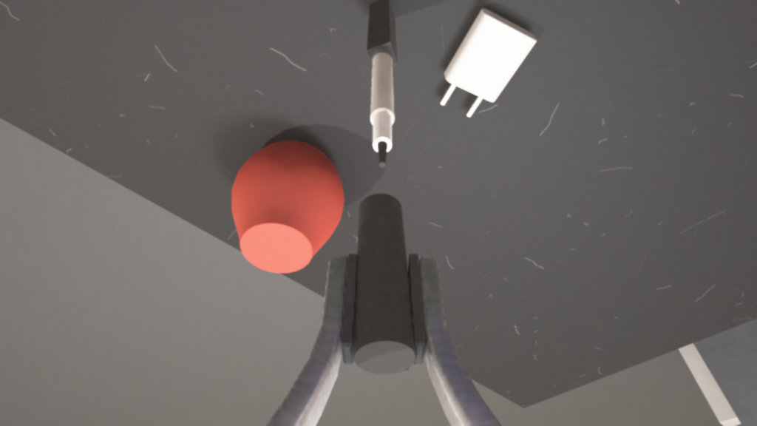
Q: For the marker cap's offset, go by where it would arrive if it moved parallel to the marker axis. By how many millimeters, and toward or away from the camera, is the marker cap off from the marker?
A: 5.1 mm toward the camera.
